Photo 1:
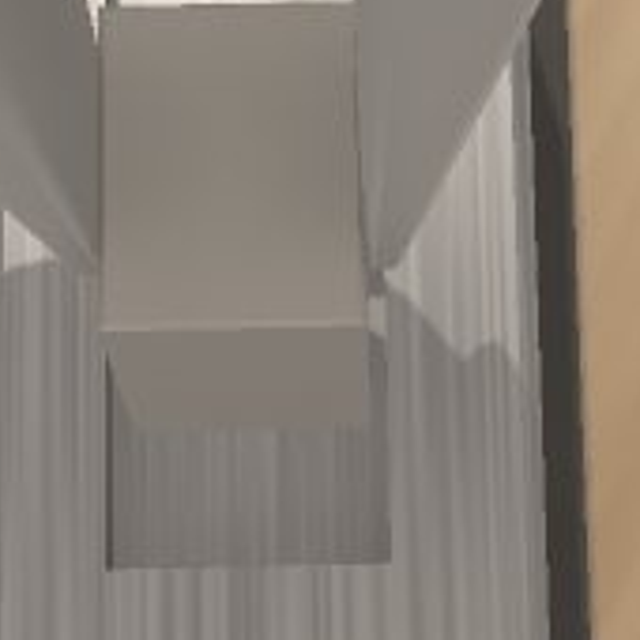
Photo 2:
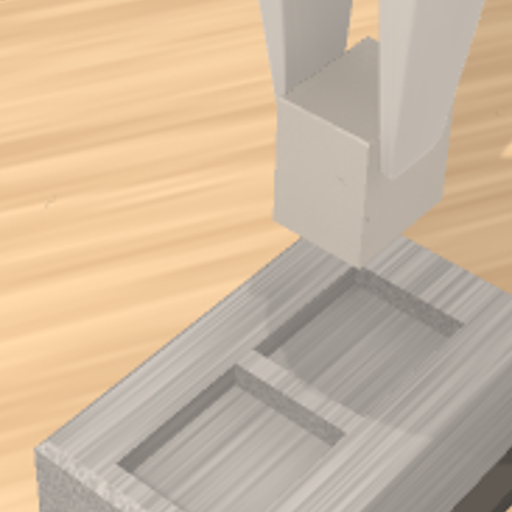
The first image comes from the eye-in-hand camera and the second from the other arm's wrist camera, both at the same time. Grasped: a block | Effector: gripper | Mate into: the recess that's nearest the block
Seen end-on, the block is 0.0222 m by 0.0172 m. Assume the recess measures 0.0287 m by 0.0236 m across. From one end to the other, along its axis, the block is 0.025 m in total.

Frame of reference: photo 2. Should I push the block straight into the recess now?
Yes. It's lined up and straight, so slide it straight in.
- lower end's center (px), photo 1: x=251, y=285
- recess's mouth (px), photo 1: x=246, y=399
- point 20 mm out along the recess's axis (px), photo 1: x=231, y=326
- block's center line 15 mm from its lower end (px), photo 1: x=239, y=215
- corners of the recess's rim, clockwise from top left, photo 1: x=105, y=239, x=383, y=233, x=391, y=563, x=105, y=569
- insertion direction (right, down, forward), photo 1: [-0.01, 0.20, 0.98]
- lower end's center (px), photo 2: x=358, y=211
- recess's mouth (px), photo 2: x=359, y=336
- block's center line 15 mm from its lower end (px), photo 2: x=364, y=139
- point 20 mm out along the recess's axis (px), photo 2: x=367, y=250
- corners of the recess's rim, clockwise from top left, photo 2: x=252, y=349, x=356, y=262, x=464, y=324, x=363, y=418
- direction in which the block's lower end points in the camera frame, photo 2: [-0.04, 0.78, 0.62]
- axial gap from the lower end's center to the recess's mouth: 27.7 mm
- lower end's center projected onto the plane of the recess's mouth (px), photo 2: x=348, y=333
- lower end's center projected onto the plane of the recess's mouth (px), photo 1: x=269, y=391

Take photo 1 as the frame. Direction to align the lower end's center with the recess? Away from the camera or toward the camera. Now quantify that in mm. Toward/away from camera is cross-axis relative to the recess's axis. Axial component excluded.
0.3 mm toward
